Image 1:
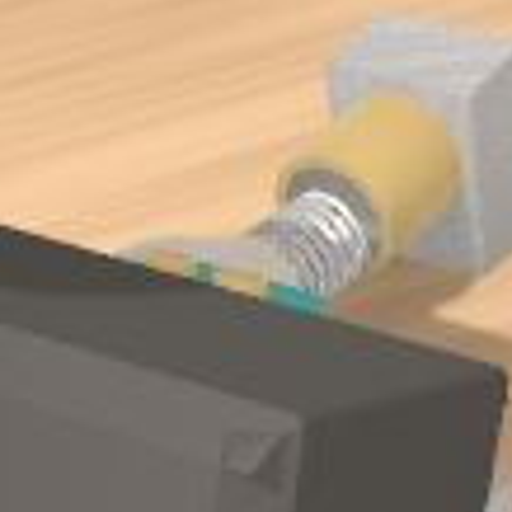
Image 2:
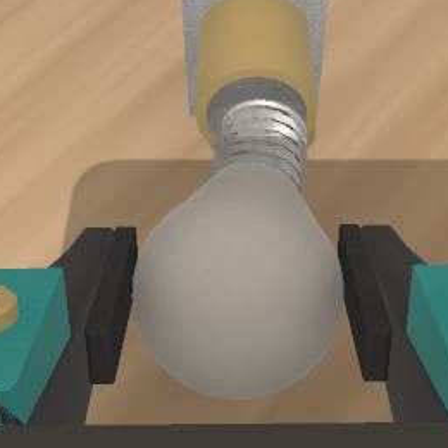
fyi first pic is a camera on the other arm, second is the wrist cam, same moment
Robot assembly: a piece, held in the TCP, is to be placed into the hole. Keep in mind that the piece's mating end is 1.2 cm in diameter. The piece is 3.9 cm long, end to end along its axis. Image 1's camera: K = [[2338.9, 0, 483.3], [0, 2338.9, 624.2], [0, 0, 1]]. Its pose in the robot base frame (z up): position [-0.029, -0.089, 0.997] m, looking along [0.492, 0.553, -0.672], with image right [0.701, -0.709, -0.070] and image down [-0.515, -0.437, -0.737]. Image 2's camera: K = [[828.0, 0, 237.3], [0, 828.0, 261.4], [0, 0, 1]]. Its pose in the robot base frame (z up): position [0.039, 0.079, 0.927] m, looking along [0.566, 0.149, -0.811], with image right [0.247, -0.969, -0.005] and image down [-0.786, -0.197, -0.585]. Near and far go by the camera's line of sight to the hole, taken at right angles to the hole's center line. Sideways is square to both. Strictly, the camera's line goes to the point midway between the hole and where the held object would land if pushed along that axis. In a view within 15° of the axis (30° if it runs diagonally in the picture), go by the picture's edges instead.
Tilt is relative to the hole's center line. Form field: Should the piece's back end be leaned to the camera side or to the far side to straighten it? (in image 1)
The back end should be leaned 5.5° to the camera side.
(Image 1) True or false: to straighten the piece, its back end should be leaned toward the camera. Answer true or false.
true
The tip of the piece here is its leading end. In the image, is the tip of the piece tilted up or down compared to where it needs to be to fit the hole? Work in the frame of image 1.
down
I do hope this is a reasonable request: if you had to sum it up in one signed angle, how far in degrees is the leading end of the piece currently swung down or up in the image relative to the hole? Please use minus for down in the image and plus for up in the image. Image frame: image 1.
-6.0°
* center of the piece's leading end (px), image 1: [332, 234]
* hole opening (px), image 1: [333, 218]
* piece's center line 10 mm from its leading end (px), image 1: [276, 274]
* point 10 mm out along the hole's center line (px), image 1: [286, 261]
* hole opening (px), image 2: [256, 115]
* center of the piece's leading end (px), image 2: [264, 129]
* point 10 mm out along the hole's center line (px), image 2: [257, 170]
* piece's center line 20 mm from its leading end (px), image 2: [245, 248]
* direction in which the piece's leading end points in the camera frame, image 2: [0.13, -0.80, 0.58]
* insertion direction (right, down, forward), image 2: [-0.01, -0.81, 0.59]
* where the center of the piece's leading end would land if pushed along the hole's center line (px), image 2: [263, 119]
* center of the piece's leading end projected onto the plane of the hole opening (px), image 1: [341, 225]
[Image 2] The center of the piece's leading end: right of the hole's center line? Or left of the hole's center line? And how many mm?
1.0 mm right
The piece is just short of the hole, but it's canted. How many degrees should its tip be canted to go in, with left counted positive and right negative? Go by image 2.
+8.1°
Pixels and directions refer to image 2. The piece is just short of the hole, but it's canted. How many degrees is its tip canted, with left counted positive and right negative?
-8.1°
